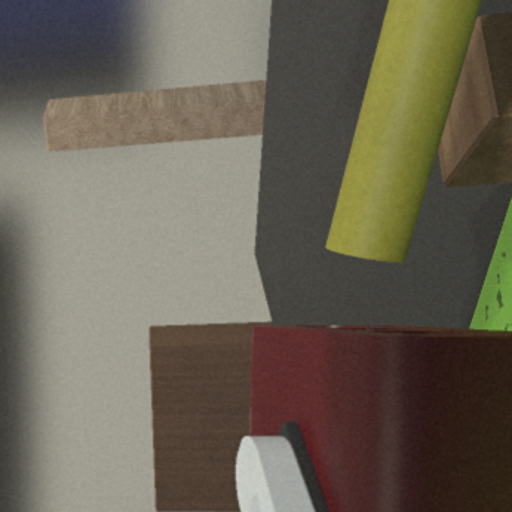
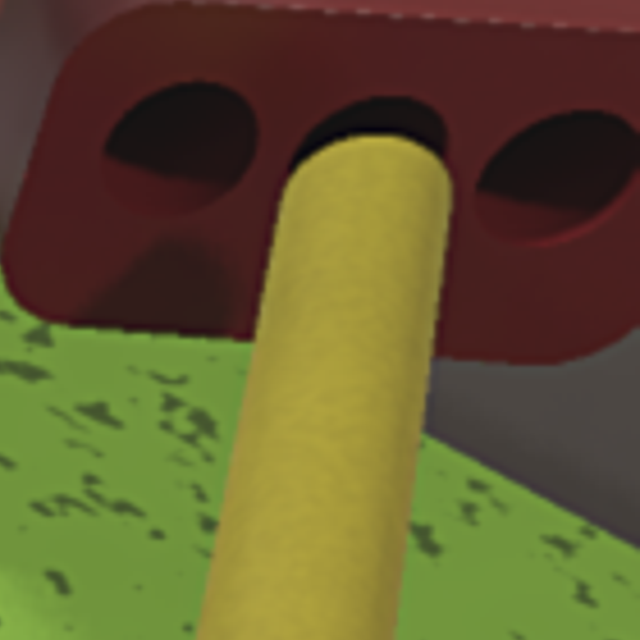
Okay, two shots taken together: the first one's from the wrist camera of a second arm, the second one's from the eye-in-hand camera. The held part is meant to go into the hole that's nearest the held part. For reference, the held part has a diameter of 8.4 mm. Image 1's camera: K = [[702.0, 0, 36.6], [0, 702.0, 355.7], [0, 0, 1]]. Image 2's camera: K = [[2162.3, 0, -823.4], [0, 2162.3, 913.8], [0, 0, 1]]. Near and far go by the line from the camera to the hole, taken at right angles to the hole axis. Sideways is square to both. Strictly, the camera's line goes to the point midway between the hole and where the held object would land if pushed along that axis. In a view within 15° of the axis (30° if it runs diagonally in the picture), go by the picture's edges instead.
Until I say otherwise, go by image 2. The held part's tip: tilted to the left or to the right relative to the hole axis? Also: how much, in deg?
Right, 16°
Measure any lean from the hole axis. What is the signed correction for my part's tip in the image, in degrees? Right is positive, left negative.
-16°
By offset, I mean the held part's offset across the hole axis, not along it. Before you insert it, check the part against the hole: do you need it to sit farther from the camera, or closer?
Farther
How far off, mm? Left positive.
1 mm
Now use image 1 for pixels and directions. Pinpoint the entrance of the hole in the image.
(368, 329)
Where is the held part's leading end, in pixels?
(364, 253)
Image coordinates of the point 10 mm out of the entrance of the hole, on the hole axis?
(371, 243)
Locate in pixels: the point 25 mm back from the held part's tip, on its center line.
(431, 13)
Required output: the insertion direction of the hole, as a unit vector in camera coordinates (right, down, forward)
[0.00, 1.00, 0.07]
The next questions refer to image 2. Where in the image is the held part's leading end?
(364, 203)
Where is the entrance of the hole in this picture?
(366, 165)
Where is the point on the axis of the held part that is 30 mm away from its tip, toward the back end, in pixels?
(306, 560)
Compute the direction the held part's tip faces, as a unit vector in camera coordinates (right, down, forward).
[0.38, -0.76, 0.53]
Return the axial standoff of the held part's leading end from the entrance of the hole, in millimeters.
9 mm
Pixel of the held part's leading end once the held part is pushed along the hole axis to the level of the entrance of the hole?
(332, 129)
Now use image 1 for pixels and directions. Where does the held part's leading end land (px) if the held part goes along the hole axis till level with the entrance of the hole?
(362, 329)
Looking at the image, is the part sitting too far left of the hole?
Yes
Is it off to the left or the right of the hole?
left
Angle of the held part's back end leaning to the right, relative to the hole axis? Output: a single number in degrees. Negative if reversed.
13
